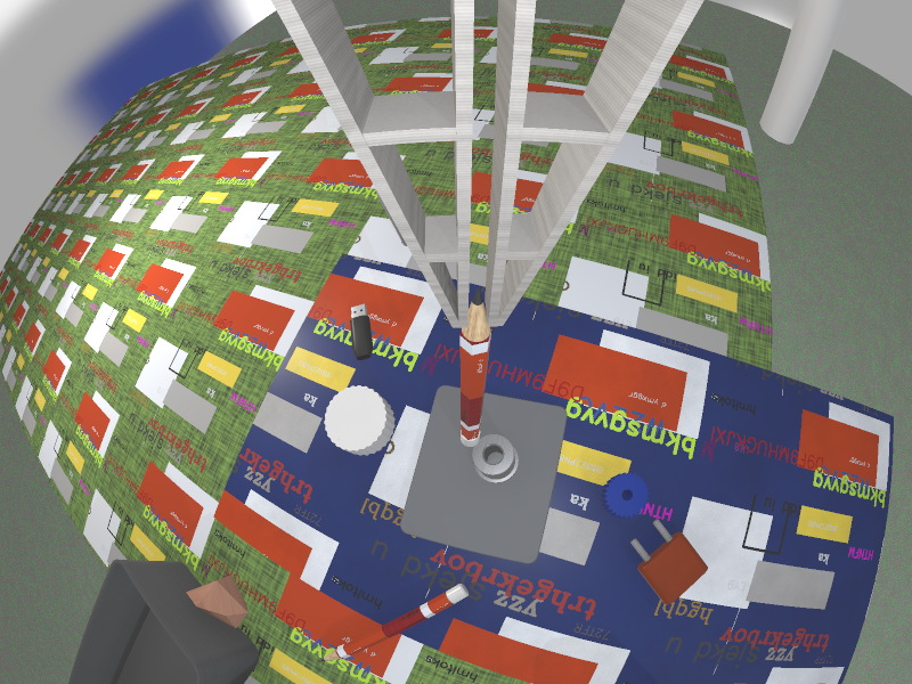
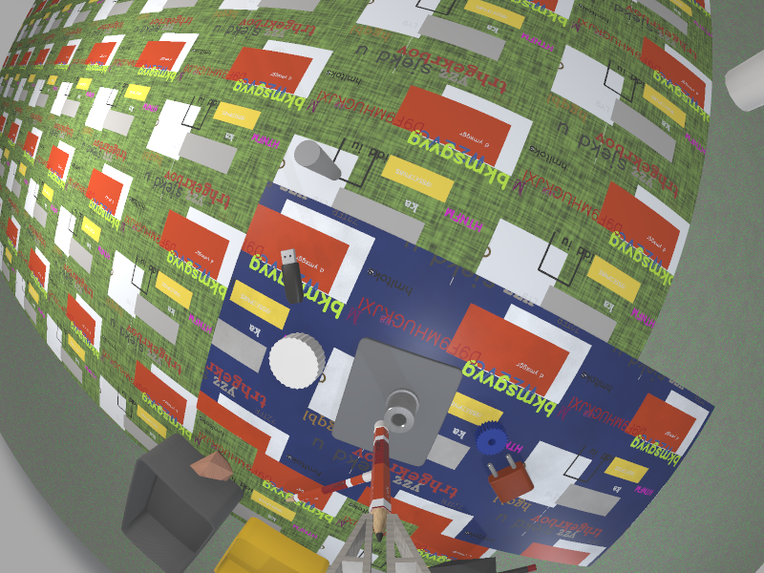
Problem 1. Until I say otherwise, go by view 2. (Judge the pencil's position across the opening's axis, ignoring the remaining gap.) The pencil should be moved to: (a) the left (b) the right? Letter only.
b
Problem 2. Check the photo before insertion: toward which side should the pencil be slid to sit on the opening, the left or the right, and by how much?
The right, 11.4 mm
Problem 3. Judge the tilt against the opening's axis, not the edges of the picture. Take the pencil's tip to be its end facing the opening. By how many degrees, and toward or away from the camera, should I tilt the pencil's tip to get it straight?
8.3 degrees, toward the camera.
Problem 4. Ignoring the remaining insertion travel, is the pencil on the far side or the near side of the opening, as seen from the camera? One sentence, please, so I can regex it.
It is on the near side.
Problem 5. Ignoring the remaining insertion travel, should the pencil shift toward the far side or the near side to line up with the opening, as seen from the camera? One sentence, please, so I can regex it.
It should shift toward the far side.
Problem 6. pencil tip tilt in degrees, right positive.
-7.0
